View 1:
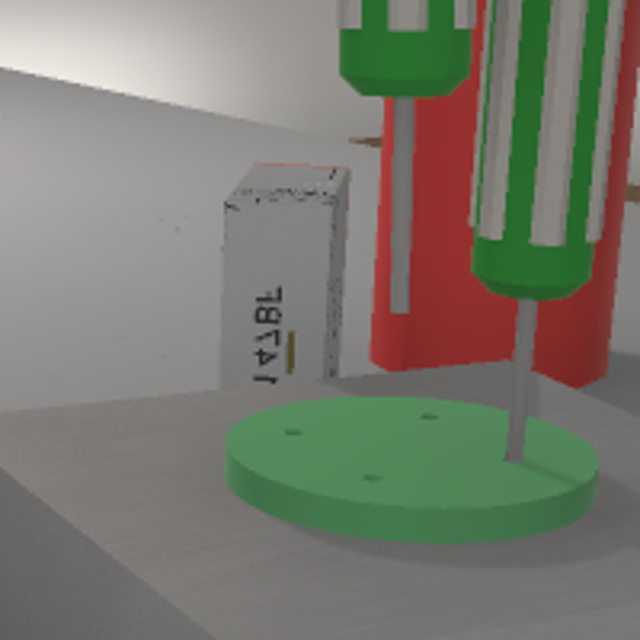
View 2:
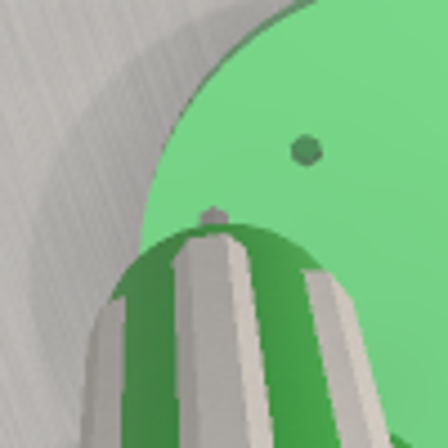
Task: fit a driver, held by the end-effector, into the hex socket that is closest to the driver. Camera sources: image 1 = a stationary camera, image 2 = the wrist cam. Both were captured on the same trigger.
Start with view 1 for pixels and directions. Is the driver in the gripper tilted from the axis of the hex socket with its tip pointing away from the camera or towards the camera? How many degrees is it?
Towards, 4 degrees
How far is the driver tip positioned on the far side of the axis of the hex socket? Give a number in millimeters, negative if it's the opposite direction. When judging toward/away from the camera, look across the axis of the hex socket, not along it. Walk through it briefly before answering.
View 1: tip at (399, 312), hex socket at (372, 478)
View 2: tip at (213, 221), hex socket at (306, 150)
Let g be the gap along the axis, d the offset away from view 1's camera, and s the offset to the right in view 1
s ≈ 2.7 mm
In view 1 it looks 26.6 mm out along the axis: 0.95 g + 0.31 d = 26.6
In view 2 it looks -8.6 mm across the axis (right is positive): 0.93 d - 0.36 s = -8.6
Solving: g = 30.7 mm, d = -8.2 mm
Answer: -8.2
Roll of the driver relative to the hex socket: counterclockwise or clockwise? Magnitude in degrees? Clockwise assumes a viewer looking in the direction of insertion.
Hard to tell from this view: somewhere between 29 degrees clockwise and 8 degrees counterclockwise. A closer look or another angle would help.
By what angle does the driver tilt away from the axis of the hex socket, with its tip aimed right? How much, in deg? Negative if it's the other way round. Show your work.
Tip at (399, 312)
30 mm back along its center line: (403, 120)
If it were straight, that would be at (412, 122)
The difference has a component of 8.4 px left
At about 6.44 px/mm, that's 8.4 / 6.44 = 1.3 mm
Its back end leans asin(1.3 / 30) = 2° that way, so its tip points right
Answer: 2
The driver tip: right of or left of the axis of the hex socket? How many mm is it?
Right, 2.7 mm
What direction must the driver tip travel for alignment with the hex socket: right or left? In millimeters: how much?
Left, 2.7 mm
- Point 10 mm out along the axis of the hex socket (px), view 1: (376, 421)
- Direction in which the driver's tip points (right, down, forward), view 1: [0.00, 0.95, 0.32]
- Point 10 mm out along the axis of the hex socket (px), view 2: (304, 175)
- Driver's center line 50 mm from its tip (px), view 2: (230, 397)
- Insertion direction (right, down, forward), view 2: [0.00, -0.25, 0.97]
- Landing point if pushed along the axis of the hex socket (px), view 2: (227, 142)
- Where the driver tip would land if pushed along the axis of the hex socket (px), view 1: (387, 494)
